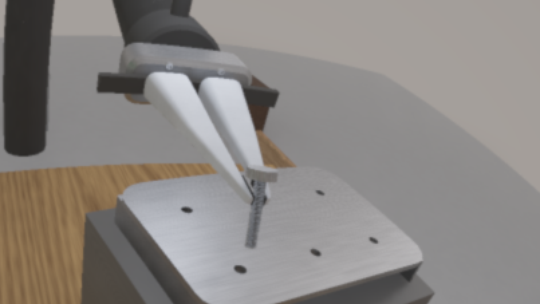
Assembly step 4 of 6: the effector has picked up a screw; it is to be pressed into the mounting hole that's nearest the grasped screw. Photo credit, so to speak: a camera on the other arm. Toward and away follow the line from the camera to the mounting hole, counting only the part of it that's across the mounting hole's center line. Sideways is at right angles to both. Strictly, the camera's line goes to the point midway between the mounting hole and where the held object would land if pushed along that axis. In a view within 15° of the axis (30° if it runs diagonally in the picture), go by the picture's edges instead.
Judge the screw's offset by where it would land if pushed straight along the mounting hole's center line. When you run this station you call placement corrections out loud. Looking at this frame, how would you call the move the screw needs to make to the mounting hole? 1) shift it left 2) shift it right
1
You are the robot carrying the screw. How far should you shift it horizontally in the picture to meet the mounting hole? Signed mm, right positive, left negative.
-1.1 mm
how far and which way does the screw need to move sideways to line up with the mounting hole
1.1 mm left
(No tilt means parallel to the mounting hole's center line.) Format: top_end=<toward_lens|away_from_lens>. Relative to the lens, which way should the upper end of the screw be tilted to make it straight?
top_end=toward_lens
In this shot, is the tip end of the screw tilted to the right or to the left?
It's tilted to the right.
